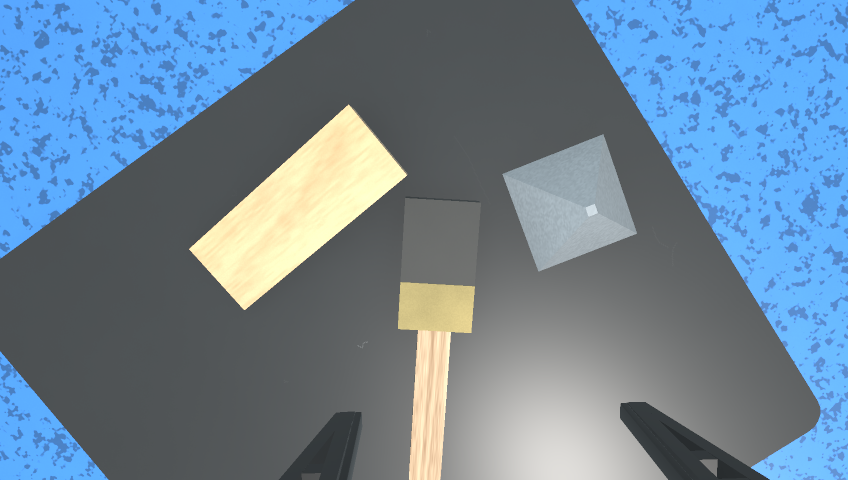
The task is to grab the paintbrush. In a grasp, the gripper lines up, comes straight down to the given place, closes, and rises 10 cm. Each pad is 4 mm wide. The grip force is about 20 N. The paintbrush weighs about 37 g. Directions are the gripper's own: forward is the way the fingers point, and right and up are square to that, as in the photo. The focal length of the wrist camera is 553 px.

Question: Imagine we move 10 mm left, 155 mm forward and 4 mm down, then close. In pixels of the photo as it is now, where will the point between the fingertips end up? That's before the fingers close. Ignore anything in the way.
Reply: [432, 289]

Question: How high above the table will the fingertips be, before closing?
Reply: 16 mm

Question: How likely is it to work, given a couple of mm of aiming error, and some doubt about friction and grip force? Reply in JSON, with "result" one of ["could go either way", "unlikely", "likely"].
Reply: {"result": "unlikely"}
